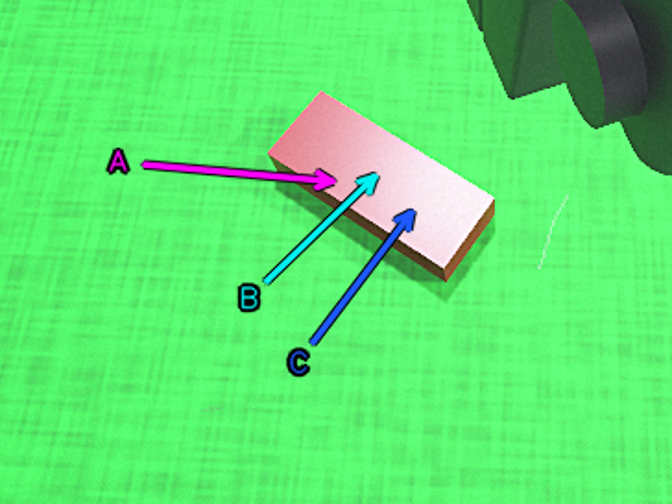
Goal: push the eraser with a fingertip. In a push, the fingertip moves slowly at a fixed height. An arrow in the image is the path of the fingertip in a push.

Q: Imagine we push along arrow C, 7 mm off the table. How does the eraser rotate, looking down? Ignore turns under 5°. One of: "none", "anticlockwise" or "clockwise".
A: anticlockwise

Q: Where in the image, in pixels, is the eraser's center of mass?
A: (382, 184)

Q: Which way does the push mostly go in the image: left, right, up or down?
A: up
